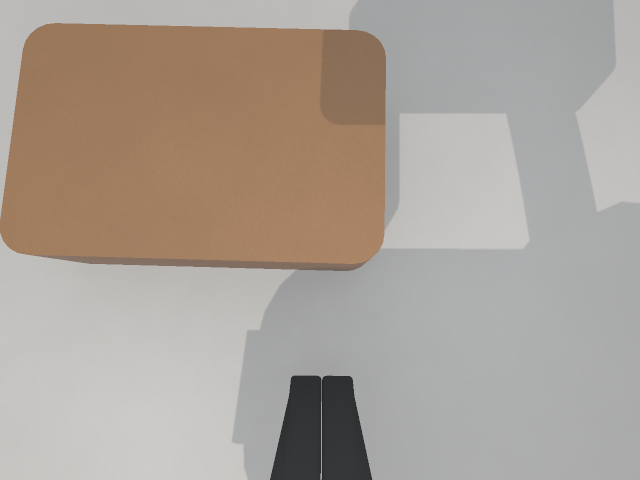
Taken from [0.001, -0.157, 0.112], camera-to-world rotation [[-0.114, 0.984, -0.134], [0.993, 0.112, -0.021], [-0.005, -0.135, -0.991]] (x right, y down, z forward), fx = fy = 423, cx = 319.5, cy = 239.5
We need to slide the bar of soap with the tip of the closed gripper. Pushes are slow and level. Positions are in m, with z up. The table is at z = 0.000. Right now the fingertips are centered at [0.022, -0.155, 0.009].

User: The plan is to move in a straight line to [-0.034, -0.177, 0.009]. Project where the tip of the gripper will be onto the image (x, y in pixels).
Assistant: [258, 150]

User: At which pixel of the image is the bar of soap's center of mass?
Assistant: [211, 156]

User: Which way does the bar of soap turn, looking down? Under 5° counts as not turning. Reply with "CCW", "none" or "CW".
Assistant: CCW
